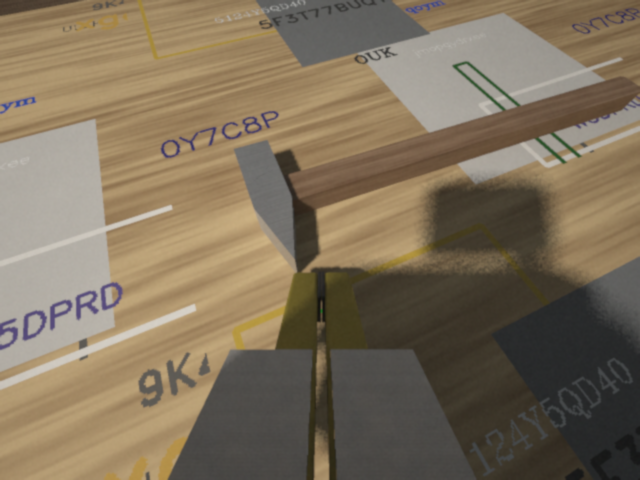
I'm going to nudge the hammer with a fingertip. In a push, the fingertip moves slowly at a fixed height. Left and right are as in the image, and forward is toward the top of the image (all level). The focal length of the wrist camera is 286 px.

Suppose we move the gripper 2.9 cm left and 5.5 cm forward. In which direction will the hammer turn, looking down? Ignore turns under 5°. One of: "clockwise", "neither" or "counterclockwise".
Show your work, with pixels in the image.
The push goes from [321, 282] to [270, 190].
In the image, it goes mostly up.
The center of mass is at [309, 184].
The push's line passes left of the center of mass.
Pushing up, left of the center of mass, turns it clockwise.
Answer: clockwise

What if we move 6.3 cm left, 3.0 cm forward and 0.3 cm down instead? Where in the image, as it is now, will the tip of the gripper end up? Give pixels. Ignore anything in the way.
[204, 231]

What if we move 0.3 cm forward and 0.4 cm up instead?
[321, 273]
